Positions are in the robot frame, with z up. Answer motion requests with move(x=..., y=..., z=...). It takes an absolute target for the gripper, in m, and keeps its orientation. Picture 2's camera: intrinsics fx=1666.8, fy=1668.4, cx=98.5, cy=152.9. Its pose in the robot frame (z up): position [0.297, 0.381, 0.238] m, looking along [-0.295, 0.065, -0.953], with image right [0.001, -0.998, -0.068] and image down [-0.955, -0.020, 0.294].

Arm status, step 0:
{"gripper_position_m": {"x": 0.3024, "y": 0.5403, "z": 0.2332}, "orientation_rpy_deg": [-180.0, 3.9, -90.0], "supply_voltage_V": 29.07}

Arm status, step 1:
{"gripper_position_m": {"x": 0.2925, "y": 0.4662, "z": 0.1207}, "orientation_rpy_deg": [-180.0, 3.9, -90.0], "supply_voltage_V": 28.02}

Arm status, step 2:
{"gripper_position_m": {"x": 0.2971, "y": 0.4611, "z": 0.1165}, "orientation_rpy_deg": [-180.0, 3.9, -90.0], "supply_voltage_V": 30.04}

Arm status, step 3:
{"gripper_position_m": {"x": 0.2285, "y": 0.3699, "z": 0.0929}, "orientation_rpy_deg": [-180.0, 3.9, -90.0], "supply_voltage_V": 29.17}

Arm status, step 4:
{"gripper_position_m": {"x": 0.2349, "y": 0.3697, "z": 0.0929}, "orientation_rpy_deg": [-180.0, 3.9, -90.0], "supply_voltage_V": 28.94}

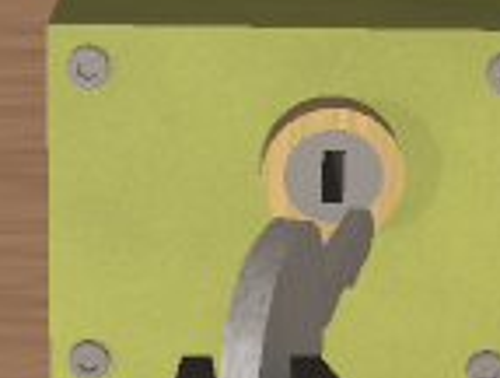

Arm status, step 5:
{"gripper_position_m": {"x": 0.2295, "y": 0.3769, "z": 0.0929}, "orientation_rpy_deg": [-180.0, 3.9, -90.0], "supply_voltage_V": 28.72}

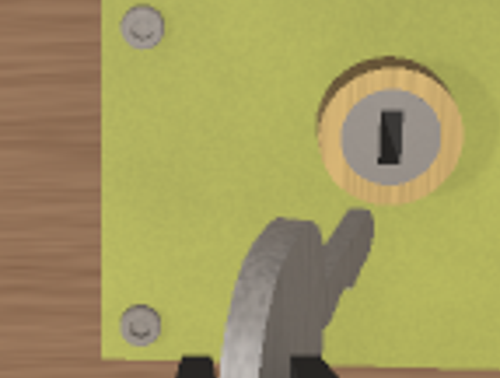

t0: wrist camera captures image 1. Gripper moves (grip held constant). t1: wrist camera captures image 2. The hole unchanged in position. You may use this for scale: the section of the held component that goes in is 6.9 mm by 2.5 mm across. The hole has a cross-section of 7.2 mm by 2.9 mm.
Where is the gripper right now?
{"x": 0.2295, "y": 0.3769, "z": 0.0929}
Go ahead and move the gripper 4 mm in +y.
move(x=0.2295, y=0.3809, z=0.0929)
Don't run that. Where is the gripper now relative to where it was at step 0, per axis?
{"x": -0.0729, "y": -0.1634, "z": -0.1403}
